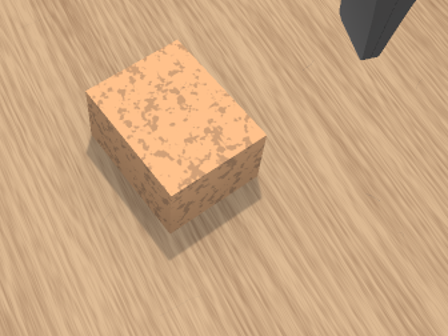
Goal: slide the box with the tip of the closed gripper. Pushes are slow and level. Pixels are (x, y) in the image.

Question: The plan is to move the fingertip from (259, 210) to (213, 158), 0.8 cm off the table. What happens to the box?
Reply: It slides, and turns counterclockwise by about 10° (seen from above).
